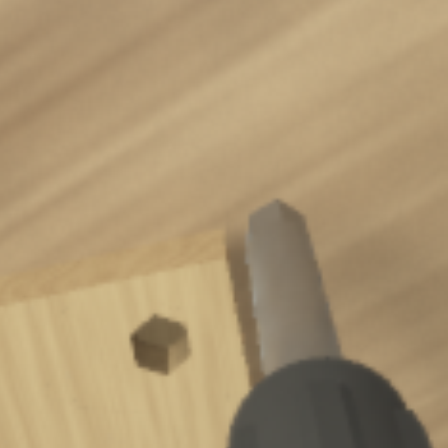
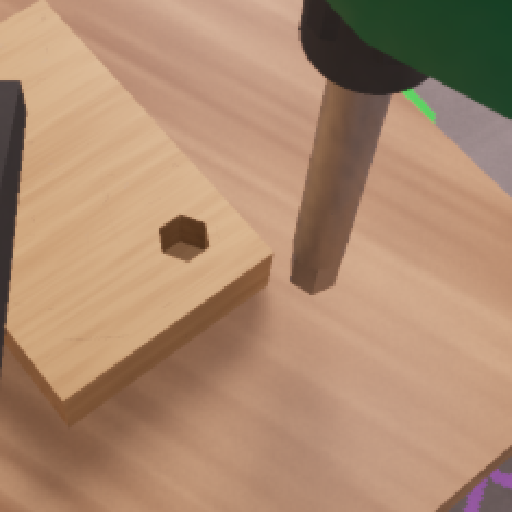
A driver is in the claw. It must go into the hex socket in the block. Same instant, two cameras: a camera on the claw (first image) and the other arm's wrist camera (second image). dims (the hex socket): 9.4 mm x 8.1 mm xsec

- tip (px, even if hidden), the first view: (275, 229)
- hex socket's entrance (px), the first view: (160, 345)
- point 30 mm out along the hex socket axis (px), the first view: (159, 438)
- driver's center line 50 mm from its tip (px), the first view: (306, 381)
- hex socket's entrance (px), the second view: (184, 237)
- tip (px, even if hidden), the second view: (312, 274)
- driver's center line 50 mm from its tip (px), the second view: (354, 105)
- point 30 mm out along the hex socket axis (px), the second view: (186, 142)
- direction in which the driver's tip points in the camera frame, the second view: [-0.05, 0.48, 0.88]
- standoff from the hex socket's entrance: 0.2 mm
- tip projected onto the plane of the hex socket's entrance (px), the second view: (312, 274)
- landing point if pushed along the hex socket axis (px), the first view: (275, 229)

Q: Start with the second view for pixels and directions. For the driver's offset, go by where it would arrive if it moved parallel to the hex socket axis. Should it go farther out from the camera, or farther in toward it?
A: Farther out from the camera, 3.6 mm.

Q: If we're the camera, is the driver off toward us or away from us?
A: toward us

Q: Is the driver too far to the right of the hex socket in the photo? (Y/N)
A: Y

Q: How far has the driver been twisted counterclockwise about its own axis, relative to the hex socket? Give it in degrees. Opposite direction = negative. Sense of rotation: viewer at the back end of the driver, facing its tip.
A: -13
